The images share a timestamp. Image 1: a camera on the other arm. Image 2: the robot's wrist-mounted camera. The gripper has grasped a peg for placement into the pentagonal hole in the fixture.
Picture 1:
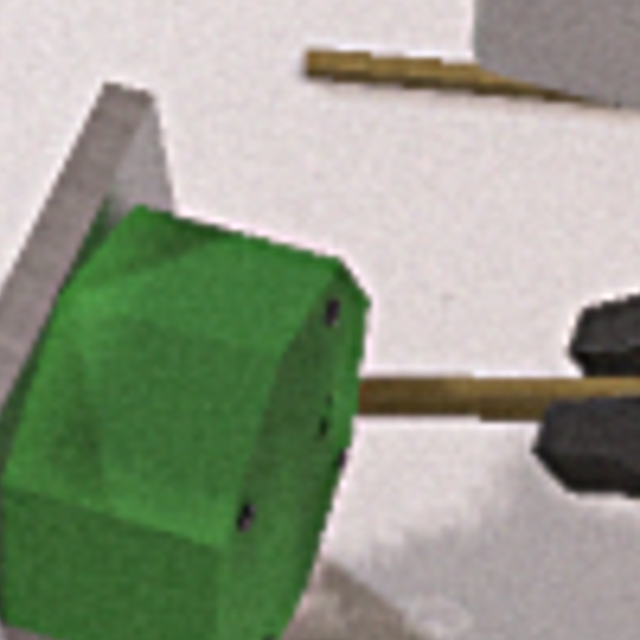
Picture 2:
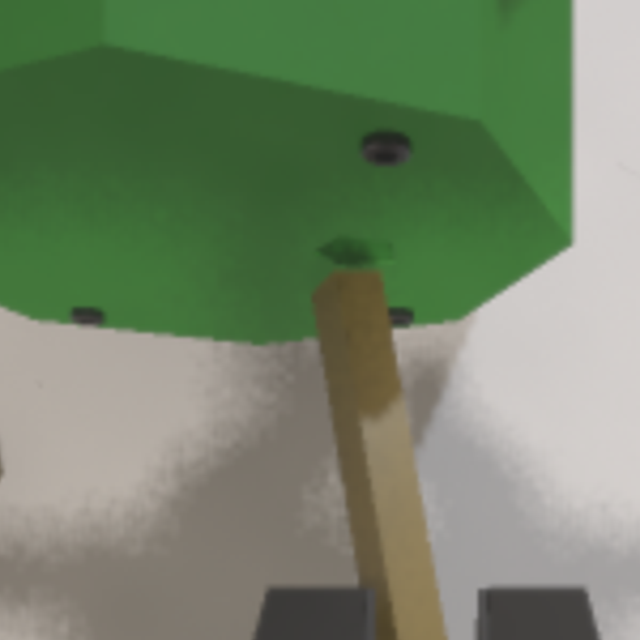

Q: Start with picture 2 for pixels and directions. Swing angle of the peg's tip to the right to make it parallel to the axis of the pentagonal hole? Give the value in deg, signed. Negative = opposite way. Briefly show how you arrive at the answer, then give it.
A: Tip at [350, 288]
30 mm back along its center line: [402, 587]
If it were straight, that would be at [350, 602]
The difference has a component of 50.9 px to the right
At about 10.86 px/mm, that's 50.9 / 10.86 = 4.7 mm
Its tail end leans asin(4.7 / 30) = 9° that way, so its tip points to the left
So: 9
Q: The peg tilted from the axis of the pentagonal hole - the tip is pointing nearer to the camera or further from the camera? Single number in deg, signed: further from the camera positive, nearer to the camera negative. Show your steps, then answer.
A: If it were straight, the peg would be seen about 72° from end-on
It's seen about 60° from end-on
Its tail end leans 72 - 60 = 12° nearer to the camera, so its tip points further from the camera
So: 12
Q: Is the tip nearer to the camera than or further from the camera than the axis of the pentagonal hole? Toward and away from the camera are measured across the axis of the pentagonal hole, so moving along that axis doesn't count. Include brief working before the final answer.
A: Picture 2: tip at [350, 288], pentagonal hole at [357, 252]
Picture 1: tip at [363, 399], pentagonal hole at [327, 416]
Let g be the gap along the axis, d the offset away from picture 2's camera, and s the offset to the right in picture 2
s ≈ -0.7 mm
In picture 2 it looks 3.2 mm out along the axis: 0.94 g + 0.34 d = 3.2
In picture 1 it looks -4.2 mm across the axis (down is positive): 0.54 d - 0.84 s = -4.2
Solving: g = 6.6 mm, d = -8.9 mm
So: nearer
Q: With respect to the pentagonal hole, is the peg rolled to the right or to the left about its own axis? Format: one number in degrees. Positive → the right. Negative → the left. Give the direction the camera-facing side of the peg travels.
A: 0
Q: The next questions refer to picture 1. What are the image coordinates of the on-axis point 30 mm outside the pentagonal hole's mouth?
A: [503, 465]
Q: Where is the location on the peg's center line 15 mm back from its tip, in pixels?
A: [455, 400]
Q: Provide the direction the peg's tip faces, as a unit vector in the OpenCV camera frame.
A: [-0.96, -0.03, 0.27]
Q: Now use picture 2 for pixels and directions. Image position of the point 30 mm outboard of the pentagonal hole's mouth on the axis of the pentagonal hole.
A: [356, 542]
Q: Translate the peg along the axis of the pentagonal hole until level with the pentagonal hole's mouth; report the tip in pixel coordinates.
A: [350, 219]
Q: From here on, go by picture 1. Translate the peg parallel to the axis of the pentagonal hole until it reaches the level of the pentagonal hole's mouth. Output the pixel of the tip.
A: [324, 388]
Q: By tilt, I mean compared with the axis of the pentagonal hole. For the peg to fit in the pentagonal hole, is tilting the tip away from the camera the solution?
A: No
